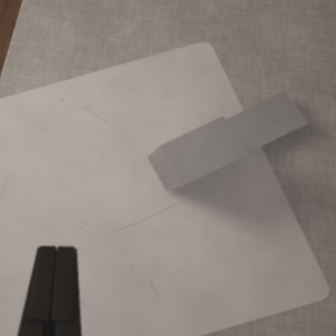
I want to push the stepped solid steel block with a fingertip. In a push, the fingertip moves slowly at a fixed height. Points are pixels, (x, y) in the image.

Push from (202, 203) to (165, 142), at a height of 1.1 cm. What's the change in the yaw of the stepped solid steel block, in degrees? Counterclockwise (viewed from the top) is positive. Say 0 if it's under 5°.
-36
